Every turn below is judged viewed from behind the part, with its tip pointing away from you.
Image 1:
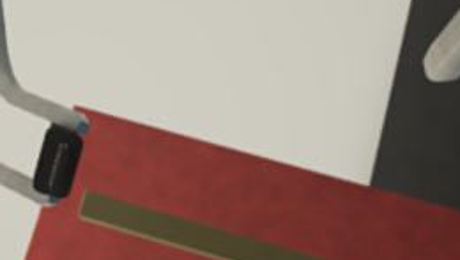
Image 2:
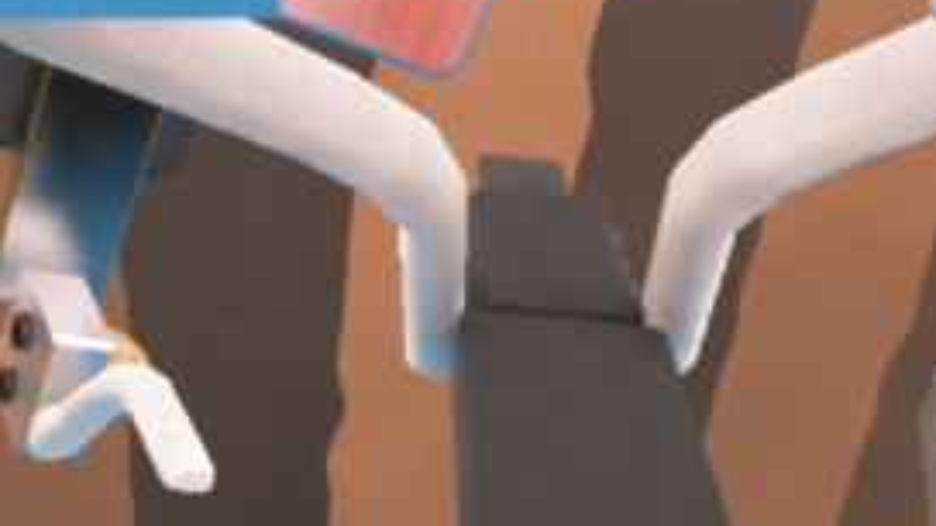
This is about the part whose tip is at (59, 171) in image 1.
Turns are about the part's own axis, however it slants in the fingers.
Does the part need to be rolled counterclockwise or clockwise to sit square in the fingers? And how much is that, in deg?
6° counterclockwise
